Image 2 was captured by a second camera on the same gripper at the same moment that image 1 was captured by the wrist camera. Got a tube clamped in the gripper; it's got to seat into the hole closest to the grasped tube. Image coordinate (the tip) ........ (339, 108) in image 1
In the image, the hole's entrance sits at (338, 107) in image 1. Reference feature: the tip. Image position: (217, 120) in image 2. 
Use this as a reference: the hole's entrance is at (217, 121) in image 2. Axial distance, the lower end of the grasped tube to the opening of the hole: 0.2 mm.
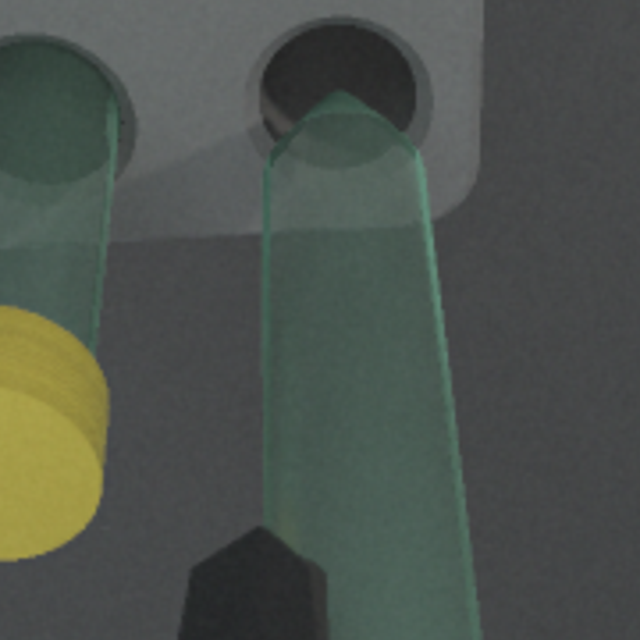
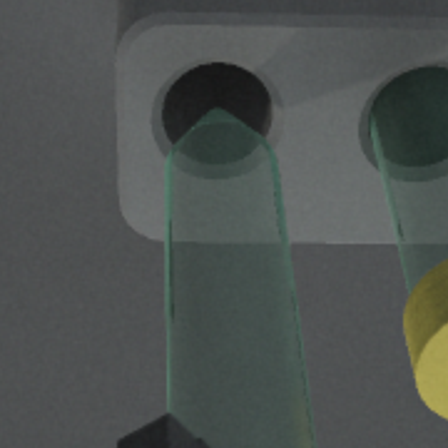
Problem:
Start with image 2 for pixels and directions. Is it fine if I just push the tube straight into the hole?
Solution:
Yes. It's lined up and straight, so slide it straight in.
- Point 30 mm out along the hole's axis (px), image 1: (347, 243)
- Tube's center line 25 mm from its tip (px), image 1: (346, 220)
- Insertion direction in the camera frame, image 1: [-0.04, -0.74, 0.67]
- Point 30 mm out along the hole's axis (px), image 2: (224, 216)
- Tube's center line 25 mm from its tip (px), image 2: (223, 199)
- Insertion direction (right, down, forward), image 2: [-0.04, -0.74, 0.67]
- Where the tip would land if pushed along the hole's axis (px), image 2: (217, 120)
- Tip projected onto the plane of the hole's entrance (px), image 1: (339, 108)
